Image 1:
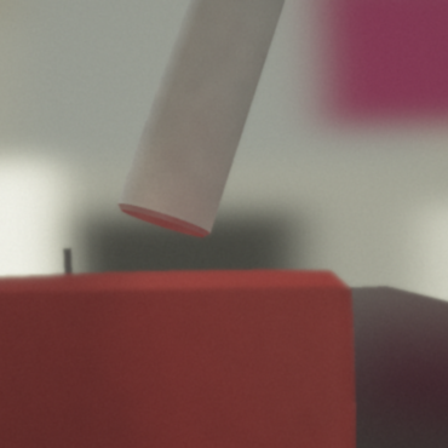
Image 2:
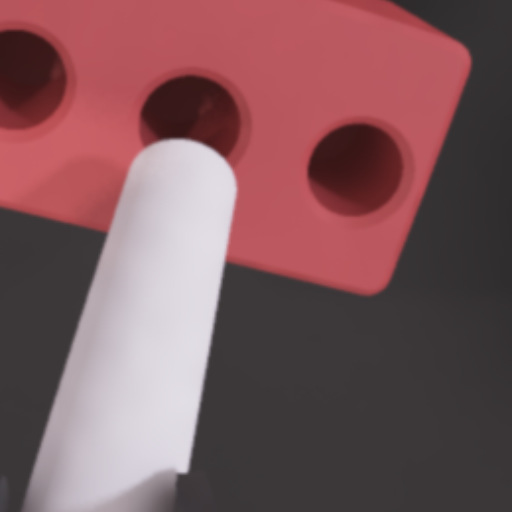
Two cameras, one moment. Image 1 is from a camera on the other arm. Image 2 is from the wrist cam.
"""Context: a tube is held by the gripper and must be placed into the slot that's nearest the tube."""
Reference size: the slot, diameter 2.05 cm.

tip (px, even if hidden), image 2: [182, 182]
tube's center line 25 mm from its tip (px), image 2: [160, 269]
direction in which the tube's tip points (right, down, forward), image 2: [0.12, -0.64, 0.76]
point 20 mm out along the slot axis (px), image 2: [197, 158]
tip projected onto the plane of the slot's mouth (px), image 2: [177, 155]
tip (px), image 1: [162, 223]
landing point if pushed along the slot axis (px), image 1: [163, 306]
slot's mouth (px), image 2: [190, 127]
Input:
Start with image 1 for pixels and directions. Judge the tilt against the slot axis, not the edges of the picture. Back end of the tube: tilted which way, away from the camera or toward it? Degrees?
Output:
Toward the camera, 7°
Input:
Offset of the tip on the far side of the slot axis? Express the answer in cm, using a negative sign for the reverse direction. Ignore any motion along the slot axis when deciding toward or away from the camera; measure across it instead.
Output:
-0.08
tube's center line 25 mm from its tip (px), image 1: [199, 110]
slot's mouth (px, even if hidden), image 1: [133, 307]
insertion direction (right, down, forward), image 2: [-0.09, -0.41, 0.91]
